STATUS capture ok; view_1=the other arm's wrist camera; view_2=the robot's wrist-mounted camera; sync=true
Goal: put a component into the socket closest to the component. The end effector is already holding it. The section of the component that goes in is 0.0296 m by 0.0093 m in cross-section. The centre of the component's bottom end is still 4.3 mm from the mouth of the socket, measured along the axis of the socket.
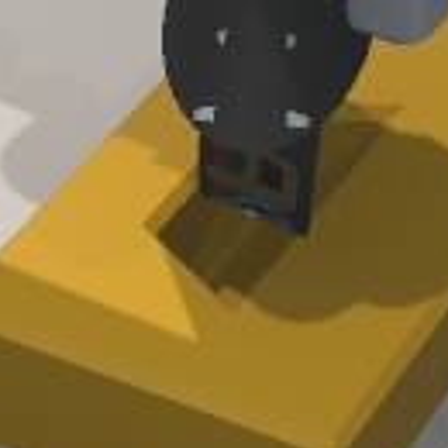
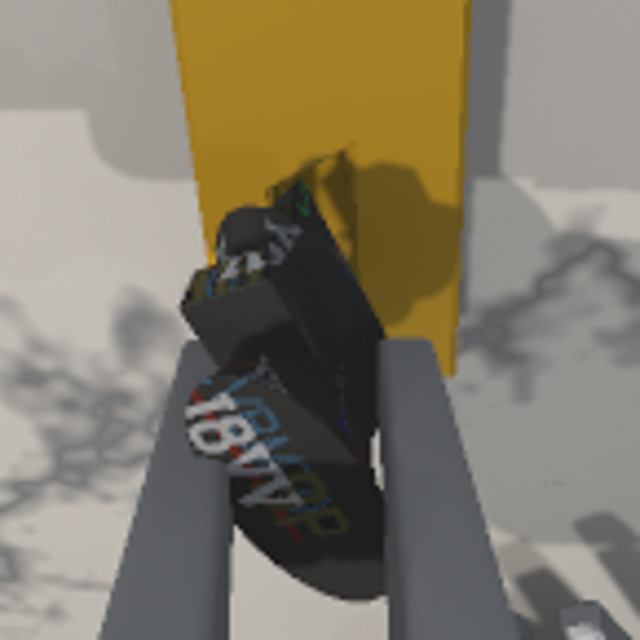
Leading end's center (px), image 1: [266, 136]
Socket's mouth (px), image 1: [260, 183]
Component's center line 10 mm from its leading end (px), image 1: [270, 26]
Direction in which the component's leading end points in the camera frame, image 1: [-0.01, 0.67, 0.75]
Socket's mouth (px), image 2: [314, 247]
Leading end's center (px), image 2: [314, 266]
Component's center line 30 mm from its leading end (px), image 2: [302, 442]
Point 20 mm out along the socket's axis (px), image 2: [315, 353]
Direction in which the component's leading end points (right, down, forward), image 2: [0.04, -0.64, 0.76]
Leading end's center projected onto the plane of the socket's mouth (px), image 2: [313, 245]
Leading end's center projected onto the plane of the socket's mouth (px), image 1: [262, 180]
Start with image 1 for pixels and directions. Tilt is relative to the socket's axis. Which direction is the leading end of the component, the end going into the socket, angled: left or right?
right
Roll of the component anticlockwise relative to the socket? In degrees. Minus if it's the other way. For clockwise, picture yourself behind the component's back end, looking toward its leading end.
21
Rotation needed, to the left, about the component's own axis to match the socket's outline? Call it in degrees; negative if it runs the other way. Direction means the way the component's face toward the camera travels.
21
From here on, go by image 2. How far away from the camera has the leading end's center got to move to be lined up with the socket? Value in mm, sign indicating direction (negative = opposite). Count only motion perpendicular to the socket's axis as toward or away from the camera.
0
